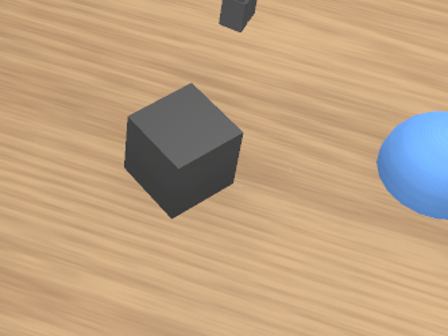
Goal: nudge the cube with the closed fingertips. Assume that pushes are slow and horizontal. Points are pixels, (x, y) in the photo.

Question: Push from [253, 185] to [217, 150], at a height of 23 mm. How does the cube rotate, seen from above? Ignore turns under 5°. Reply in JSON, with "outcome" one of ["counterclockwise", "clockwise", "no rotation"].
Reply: {"outcome": "counterclockwise"}
